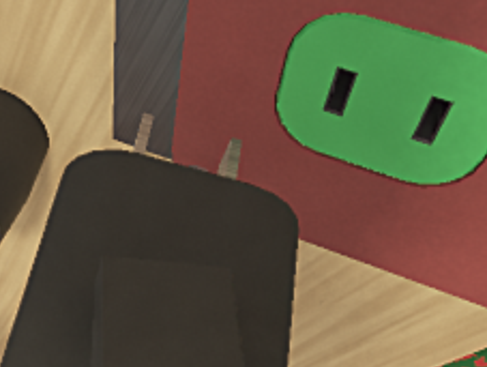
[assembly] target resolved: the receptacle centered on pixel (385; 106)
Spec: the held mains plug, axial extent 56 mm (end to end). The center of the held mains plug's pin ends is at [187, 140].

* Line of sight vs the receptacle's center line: 38°

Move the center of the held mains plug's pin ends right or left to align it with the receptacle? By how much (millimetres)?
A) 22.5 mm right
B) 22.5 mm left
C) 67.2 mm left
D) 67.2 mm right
A
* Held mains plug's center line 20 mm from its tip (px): [164, 252]
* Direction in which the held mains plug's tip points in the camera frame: [0.19, -0.82, 0.53]
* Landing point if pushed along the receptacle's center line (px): [216, 92]

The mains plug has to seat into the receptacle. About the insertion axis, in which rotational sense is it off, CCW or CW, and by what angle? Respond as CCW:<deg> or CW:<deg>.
CW:9

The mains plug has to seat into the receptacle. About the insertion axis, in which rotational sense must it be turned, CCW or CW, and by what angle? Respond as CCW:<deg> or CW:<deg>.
CCW:9

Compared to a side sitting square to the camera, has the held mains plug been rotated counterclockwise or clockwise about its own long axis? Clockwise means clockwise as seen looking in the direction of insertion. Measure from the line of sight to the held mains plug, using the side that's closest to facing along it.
Clockwise

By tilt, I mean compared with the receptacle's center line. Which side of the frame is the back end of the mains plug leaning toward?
Right

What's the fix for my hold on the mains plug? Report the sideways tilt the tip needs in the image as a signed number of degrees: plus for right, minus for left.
14°

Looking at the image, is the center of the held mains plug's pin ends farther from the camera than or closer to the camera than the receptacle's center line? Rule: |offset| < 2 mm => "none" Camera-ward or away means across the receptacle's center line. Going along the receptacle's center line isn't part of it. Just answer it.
Farther

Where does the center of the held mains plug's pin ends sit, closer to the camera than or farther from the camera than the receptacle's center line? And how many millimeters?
Farther, 9.9 mm
